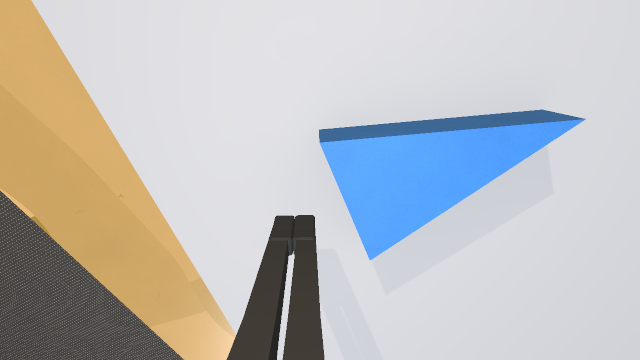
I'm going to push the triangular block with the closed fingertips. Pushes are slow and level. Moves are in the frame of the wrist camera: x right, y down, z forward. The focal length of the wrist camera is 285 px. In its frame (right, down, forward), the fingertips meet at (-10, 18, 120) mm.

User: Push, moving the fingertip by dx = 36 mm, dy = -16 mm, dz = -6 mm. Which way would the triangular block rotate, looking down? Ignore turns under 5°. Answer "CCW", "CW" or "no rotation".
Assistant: no rotation
